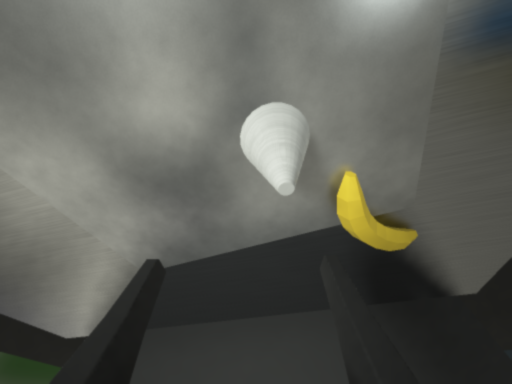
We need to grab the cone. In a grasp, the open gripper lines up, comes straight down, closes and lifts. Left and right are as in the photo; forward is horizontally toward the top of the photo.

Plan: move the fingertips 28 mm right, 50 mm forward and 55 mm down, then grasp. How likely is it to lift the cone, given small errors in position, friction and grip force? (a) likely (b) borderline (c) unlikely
c
